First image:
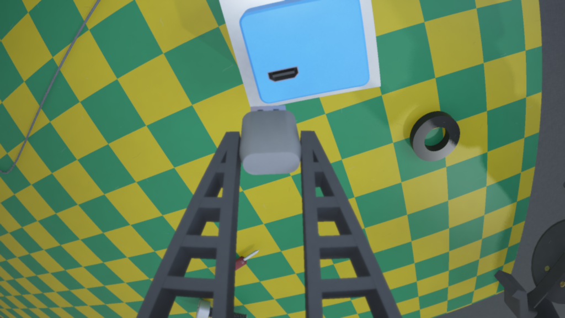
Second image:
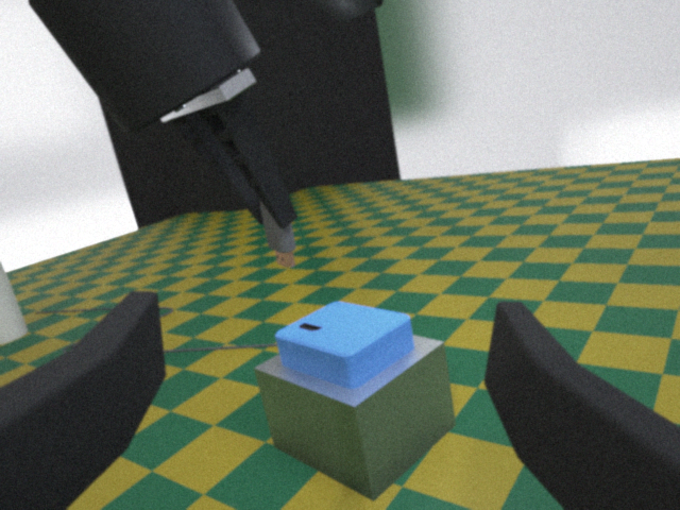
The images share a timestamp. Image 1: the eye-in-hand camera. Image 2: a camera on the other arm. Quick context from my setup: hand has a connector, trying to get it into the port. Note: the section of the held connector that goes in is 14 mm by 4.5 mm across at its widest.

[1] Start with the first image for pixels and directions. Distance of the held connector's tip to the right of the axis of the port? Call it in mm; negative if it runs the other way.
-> -6
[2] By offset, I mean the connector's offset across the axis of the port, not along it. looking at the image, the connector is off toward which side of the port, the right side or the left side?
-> the left side
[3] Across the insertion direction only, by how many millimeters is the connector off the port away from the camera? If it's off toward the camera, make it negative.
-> +3 mm
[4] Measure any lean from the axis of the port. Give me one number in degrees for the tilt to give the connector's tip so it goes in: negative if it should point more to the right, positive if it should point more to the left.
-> -3°
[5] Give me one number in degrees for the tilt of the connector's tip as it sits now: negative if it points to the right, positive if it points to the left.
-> +3°
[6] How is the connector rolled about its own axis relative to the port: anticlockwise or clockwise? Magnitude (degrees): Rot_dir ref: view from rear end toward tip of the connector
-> Clockwise, 12°
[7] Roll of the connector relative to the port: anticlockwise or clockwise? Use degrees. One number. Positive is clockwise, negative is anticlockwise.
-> 12
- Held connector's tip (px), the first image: (268, 110)
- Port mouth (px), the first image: (283, 74)
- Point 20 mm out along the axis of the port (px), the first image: (283, 89)
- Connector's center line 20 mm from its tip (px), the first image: (269, 135)
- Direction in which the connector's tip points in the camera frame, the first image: [-0.06, -0.57, 0.82]
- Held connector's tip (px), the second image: (285, 264)
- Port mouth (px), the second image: (309, 327)
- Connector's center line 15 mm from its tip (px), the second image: (280, 237)
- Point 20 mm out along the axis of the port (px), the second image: (301, 292)
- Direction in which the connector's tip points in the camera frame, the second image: [0.15, 0.93, 0.33]
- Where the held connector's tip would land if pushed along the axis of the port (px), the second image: (299, 326)
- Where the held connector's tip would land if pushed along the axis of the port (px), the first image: (270, 79)
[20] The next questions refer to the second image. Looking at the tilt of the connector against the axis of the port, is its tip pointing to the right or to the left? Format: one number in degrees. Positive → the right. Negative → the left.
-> -1
